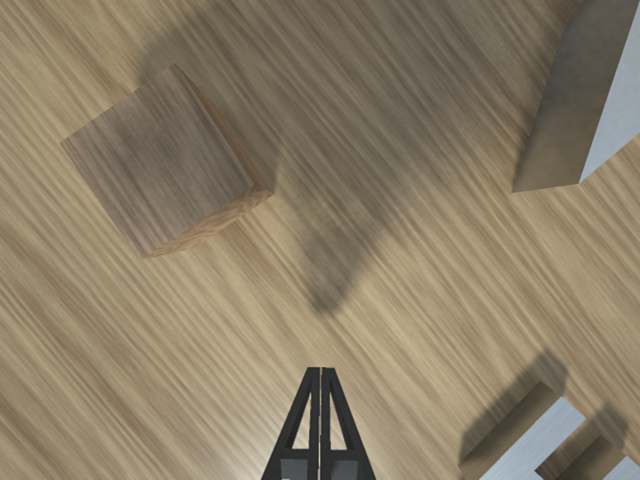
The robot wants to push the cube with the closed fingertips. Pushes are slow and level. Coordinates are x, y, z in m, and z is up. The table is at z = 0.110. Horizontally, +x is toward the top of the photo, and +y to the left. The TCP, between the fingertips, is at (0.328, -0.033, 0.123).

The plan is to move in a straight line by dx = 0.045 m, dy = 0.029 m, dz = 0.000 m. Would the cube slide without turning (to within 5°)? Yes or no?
Yes
